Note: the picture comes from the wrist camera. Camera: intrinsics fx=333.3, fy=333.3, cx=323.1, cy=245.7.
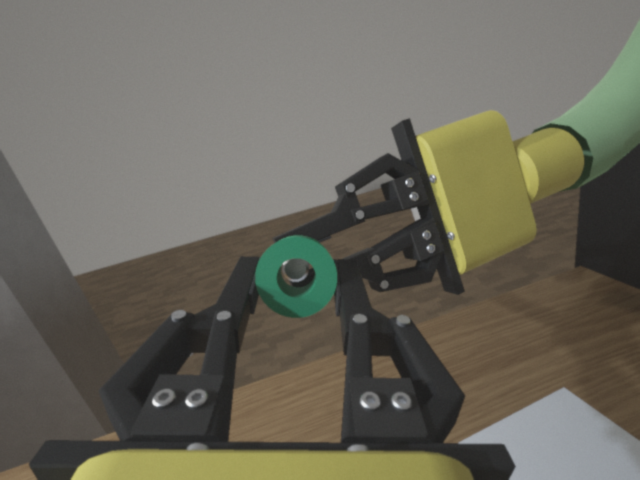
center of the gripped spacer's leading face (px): (298, 270)
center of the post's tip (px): (295, 269)
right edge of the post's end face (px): (305, 269)
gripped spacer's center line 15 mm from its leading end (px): (297, 275)
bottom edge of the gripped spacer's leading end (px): (298, 305)
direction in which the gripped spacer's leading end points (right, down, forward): [-0.04, -0.06, 1.00]
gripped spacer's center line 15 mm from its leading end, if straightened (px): (296, 276)
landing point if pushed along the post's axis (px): (298, 269)

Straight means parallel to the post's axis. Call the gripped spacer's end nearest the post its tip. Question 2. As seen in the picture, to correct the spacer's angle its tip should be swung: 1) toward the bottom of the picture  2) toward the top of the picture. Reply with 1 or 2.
2

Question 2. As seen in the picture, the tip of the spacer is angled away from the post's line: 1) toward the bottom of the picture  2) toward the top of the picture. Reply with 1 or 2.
1

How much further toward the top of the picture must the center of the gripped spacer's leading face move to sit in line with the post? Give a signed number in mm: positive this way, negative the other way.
0.2
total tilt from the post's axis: 3°
